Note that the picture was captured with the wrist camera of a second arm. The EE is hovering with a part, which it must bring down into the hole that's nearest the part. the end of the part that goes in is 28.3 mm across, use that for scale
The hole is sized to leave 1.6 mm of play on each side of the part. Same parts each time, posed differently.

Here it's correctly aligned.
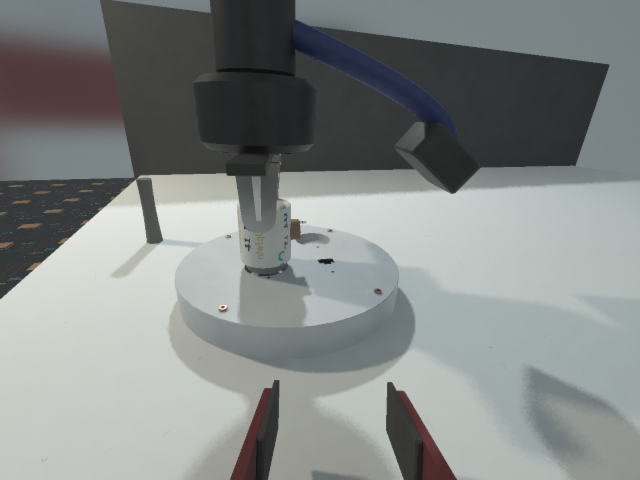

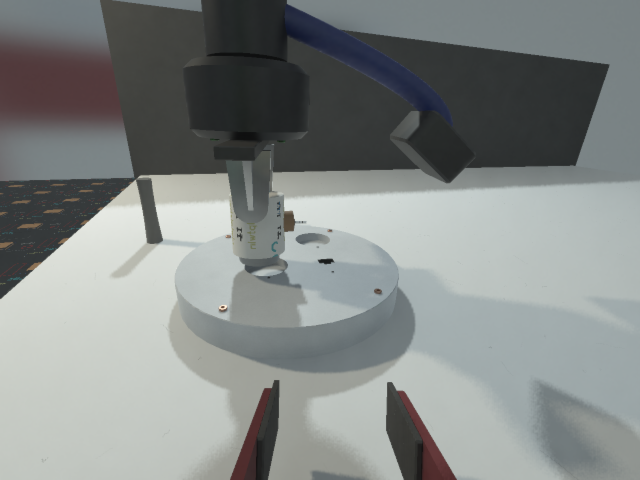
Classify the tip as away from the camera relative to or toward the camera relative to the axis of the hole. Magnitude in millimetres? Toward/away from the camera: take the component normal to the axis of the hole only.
3 mm toward
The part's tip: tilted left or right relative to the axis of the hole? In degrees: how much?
0.1° left
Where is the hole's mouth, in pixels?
(266, 265)

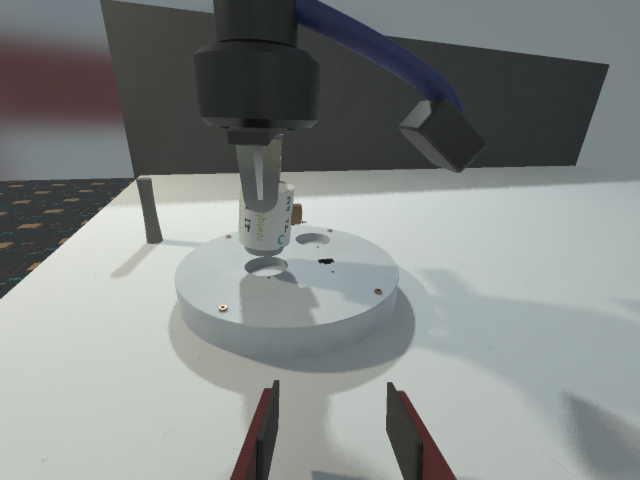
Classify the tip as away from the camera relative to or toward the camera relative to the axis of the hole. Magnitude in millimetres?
2 mm away
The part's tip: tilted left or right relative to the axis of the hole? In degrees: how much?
4.7° left
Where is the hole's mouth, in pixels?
(266, 265)

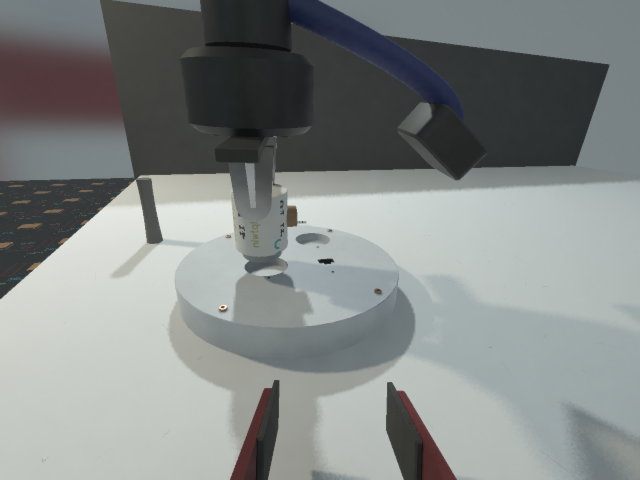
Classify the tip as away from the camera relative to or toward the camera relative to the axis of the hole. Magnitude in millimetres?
2 mm toward
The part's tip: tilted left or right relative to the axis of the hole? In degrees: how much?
0.4° right
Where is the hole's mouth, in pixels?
(266, 265)

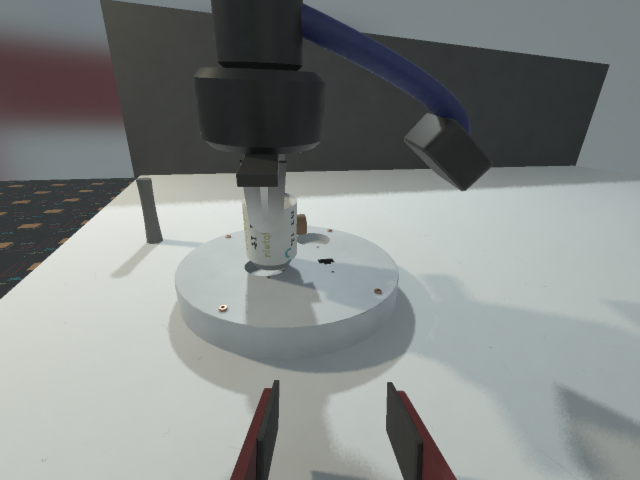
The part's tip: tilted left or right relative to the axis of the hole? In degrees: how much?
0.7° right
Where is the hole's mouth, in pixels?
(266, 265)

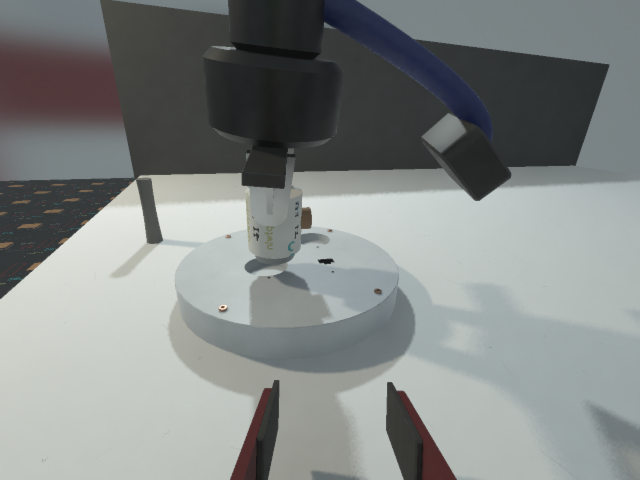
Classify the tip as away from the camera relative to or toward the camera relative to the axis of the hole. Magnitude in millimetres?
7 mm toward
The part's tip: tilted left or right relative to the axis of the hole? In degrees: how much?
0.5° left
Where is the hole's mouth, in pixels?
(266, 265)

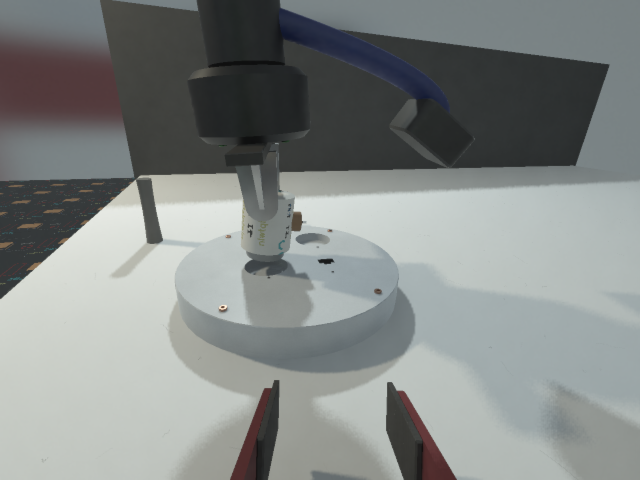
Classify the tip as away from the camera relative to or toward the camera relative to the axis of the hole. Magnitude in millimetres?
8 mm away
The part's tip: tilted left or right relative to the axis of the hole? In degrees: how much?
5.8° left
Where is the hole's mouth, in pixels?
(266, 265)

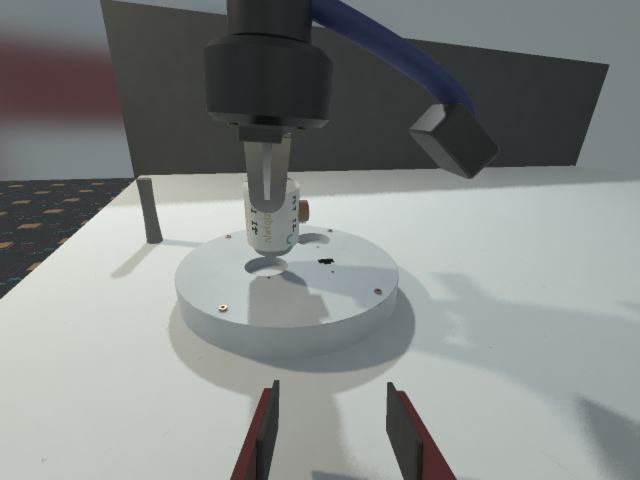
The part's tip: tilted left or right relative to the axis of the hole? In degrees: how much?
0.3° right
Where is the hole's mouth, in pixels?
(266, 265)
